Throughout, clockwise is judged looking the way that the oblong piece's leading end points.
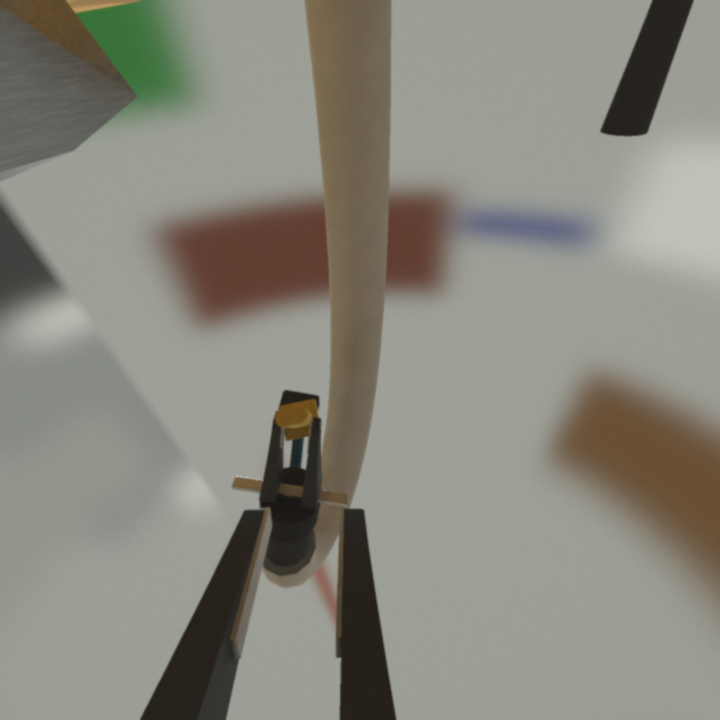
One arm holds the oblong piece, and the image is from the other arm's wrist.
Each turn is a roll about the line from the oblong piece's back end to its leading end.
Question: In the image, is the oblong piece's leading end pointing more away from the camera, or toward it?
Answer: Toward
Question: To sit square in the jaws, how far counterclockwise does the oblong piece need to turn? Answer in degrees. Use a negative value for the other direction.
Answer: 21.7
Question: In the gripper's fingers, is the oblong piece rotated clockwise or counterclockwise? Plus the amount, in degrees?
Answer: Clockwise, 21.7°
